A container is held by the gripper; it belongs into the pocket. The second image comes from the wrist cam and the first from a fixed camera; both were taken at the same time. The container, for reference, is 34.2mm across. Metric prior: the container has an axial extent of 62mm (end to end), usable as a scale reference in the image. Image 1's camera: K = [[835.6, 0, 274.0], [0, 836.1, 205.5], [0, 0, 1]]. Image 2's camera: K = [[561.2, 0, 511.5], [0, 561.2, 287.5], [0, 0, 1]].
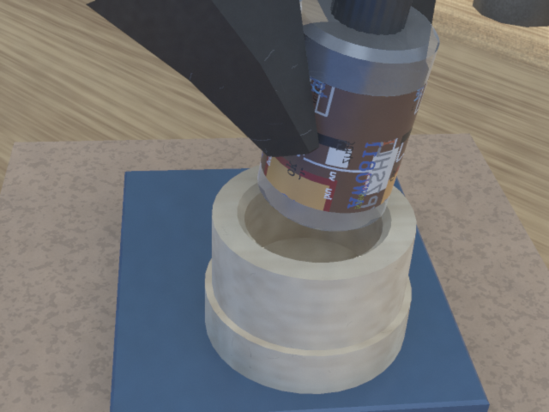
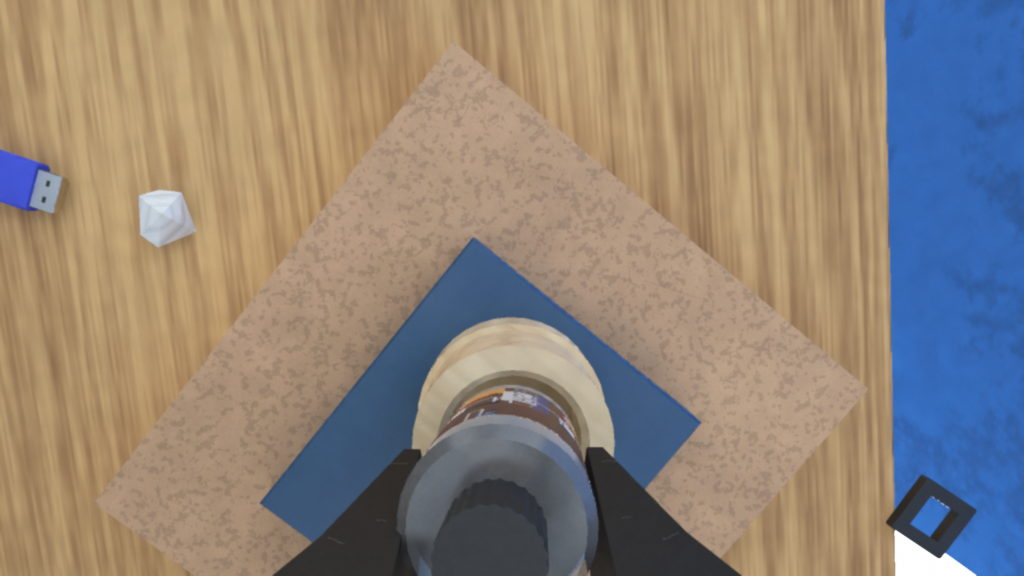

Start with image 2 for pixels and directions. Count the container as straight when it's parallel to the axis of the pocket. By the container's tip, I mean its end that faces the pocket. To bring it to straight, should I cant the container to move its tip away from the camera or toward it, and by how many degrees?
Tip toward the camera, 7°
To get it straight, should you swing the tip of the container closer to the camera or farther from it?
closer
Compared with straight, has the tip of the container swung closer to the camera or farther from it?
farther
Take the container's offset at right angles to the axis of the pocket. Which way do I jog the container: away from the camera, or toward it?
away
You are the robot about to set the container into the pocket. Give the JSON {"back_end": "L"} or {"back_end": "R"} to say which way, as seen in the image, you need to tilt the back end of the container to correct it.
{"back_end": "R"}
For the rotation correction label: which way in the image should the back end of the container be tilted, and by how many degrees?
Right, 3°
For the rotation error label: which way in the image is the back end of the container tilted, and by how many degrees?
Left, 3°
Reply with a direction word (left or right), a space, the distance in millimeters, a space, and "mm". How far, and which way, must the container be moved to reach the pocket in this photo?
right 0.8 mm
